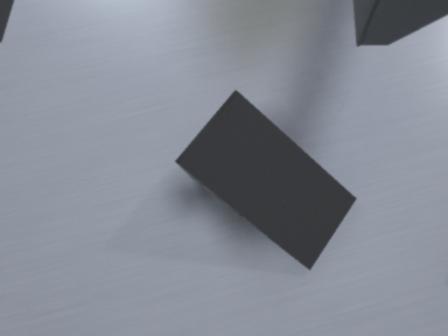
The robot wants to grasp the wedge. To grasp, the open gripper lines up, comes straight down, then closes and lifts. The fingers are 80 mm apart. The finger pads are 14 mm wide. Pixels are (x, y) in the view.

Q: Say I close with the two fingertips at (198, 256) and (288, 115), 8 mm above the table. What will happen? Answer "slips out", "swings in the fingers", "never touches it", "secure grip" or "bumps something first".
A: secure grip
